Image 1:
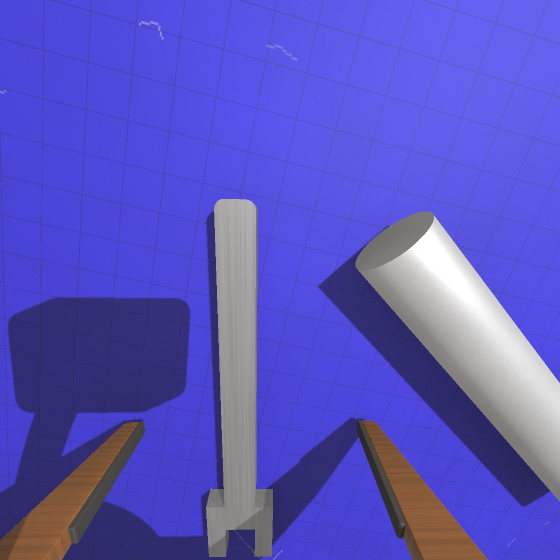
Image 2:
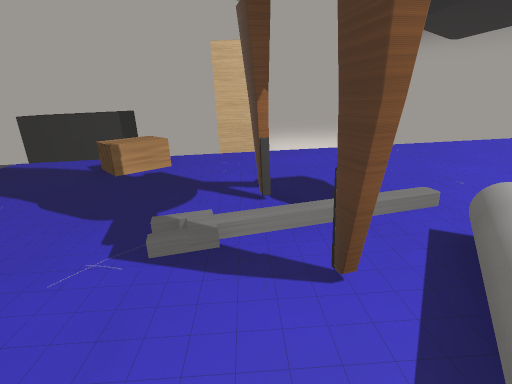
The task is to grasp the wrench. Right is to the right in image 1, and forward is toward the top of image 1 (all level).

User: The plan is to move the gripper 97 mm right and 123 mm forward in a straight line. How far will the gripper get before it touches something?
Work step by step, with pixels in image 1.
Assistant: Path of the gripper's tip: (251, 425) to (527, 118)
Height above the table: 3 mm to 3 mm
After 36 mm, a finger hits the steel rod at (459, 383).
Answer: About 36 mm
